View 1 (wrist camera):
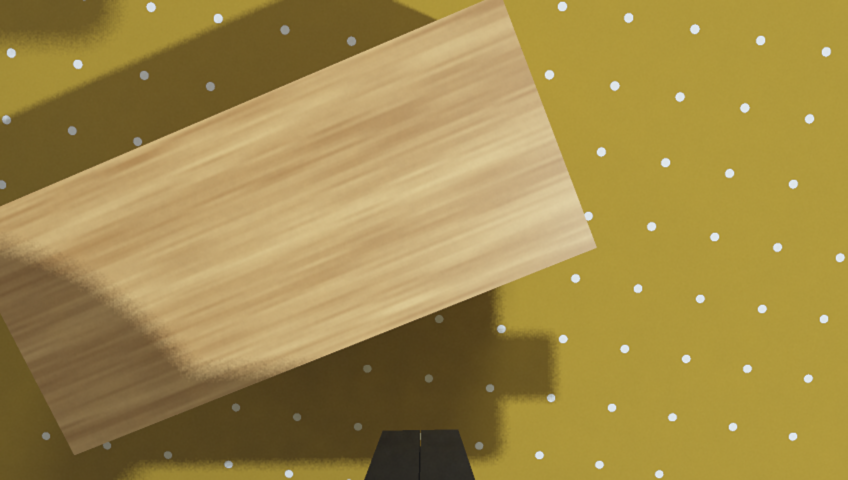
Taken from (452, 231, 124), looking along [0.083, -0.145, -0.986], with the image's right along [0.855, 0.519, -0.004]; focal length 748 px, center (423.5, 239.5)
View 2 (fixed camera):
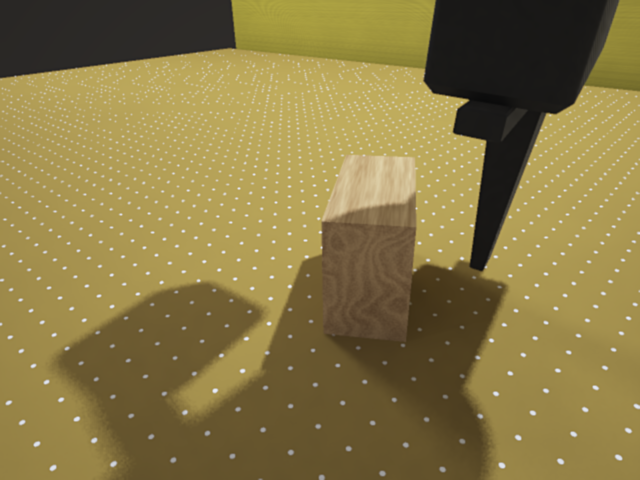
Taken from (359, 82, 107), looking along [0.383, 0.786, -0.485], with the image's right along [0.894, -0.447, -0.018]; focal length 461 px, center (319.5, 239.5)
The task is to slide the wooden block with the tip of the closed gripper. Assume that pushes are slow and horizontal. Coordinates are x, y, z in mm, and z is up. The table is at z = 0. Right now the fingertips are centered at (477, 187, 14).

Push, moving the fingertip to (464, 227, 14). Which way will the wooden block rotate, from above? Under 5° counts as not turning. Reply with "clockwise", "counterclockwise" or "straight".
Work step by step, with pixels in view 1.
The push goes from (420, 441) to (485, 179).
In view 1, it goes mostly up.
The center of mass is at (308, 210). Projected to the push's height, it's at (316, 203).
The push's line passes right of the center of mass.
Pushing up, right of the center of mass, turns it counterclockwise.
Answer: counterclockwise

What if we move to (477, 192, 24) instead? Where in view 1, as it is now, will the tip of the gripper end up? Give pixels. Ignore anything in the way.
(436, 447)
